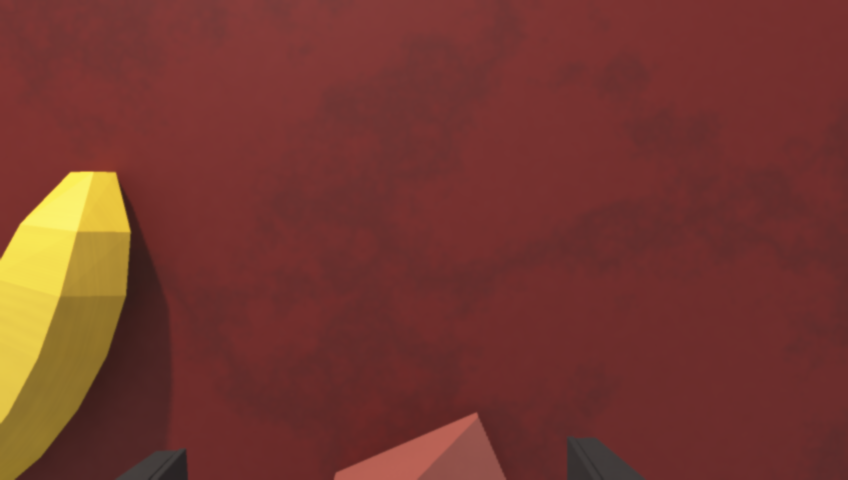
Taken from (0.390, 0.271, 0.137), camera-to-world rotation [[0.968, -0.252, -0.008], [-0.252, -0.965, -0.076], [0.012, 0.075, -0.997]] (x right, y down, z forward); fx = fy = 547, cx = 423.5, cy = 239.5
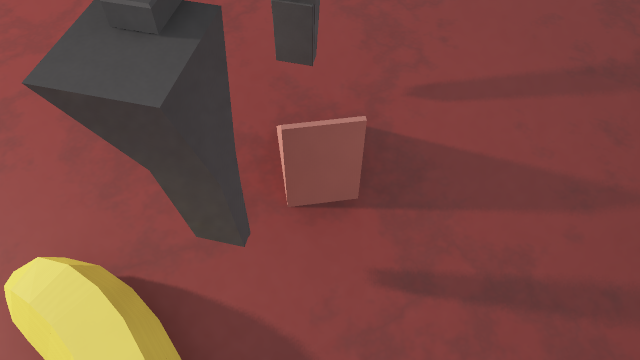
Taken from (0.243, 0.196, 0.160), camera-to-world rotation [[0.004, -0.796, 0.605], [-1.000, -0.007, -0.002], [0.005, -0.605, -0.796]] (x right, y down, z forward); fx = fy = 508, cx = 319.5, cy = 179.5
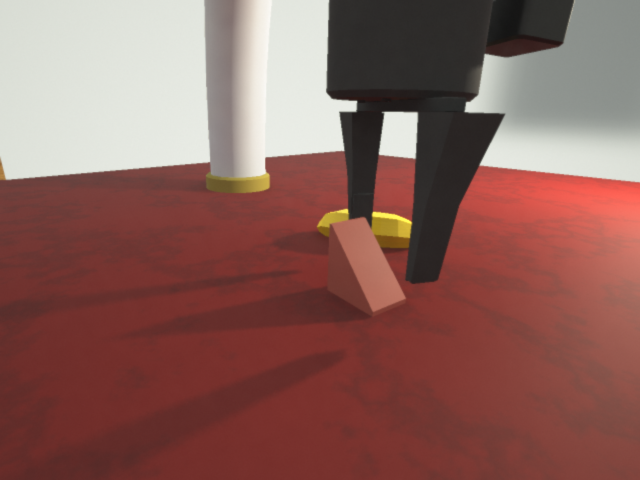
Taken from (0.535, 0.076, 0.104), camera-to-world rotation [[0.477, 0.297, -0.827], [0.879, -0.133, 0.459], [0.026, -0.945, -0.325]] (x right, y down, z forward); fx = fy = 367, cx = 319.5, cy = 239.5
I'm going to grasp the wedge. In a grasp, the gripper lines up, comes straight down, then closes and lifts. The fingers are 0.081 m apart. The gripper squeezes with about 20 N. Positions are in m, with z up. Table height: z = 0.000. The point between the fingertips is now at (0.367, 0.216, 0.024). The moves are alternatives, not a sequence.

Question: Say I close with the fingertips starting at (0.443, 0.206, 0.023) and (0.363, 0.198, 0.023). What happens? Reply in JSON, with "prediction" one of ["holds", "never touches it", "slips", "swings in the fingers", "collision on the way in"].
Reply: {"prediction": "collision on the way in"}

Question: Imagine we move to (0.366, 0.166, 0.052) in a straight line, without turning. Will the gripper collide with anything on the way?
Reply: No.

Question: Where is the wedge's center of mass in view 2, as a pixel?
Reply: (317, 149)
